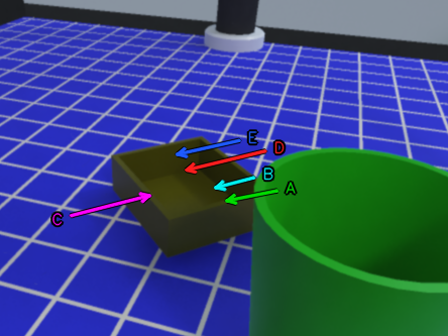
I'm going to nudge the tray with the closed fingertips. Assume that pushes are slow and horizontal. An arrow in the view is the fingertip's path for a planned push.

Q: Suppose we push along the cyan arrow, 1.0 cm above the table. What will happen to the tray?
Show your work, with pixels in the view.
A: The push goes from (253, 177) to (216, 187).
In the view, it goes mostly left.
The center of mass is at (186, 194).
The push's line passes through the center of mass.
Pushing left, through the center of mass, slides it with almost no turn.
Answer: It slides along with almost no turn.
